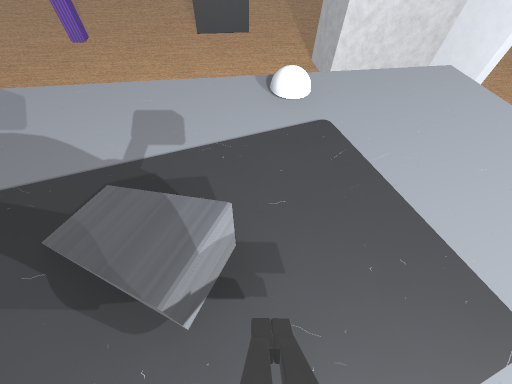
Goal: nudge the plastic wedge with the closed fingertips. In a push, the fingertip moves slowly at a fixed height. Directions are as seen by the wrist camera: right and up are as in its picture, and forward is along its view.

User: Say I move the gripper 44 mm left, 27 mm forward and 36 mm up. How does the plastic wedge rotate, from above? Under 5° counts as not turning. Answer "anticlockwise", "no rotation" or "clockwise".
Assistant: anticlockwise
